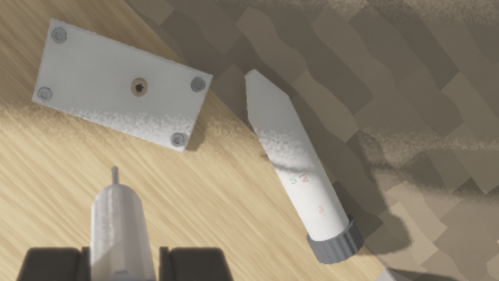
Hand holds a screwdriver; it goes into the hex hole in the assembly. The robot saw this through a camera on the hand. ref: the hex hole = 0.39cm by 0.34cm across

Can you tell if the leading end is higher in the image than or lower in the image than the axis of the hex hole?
Lower

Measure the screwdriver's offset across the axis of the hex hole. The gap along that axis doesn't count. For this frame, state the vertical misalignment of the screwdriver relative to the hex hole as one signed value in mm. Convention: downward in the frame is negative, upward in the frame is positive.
-27.0 mm

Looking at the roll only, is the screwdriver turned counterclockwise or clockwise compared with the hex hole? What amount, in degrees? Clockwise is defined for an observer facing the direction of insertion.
Unclear from this view: probably between 12° clockwise and 23° counterclockwise. I'd look again from closer, or from another side.

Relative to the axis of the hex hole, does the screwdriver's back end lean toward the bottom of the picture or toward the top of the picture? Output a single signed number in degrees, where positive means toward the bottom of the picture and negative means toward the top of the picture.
-1

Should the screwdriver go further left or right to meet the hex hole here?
right

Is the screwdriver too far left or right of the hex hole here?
left
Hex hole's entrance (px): [139, 88]
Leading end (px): [114, 169]
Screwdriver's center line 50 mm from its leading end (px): [117, 209]

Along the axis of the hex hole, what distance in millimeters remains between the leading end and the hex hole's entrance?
Unclear from nearly end-on: roughly 19 to 49 mm. A look from the side would settle it.
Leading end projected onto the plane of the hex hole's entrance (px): [119, 146]
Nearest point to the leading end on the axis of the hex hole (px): [136, 104]
